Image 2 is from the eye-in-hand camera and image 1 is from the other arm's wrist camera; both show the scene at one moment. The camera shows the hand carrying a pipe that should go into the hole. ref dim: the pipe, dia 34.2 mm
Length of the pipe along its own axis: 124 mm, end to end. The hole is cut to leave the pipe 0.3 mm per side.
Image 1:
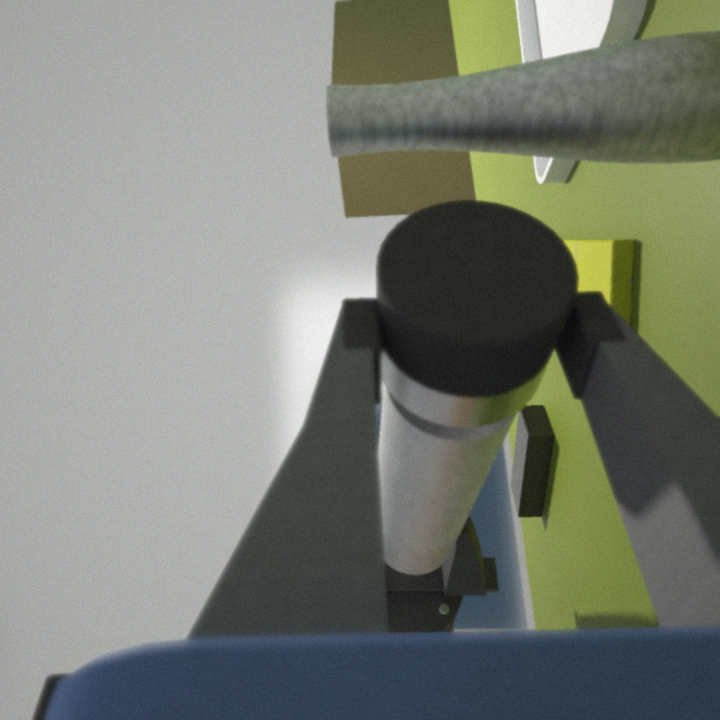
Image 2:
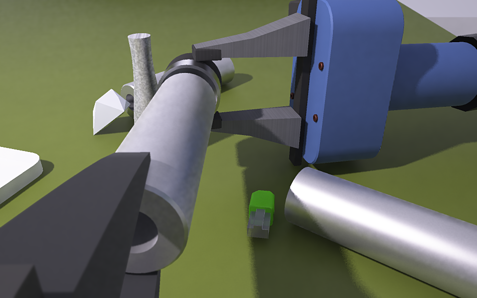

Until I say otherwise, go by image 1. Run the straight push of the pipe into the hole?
Yes. It's lined up and straight, so guide it straight in.
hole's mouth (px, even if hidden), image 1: (458, 354)
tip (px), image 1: (454, 377)
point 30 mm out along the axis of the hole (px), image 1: (445, 418)
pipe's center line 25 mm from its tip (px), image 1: (441, 424)
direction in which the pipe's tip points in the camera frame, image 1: [0.00, -0.56, -0.83]
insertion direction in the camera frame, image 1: [-0.03, -0.58, -0.81]
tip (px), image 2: (186, 101)
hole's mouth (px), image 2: (188, 96)
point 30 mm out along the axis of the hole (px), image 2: (182, 114)
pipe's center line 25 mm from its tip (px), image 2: (180, 117)
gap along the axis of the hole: 10 mm
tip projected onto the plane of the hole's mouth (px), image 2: (188, 96)
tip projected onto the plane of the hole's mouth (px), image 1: (458, 354)
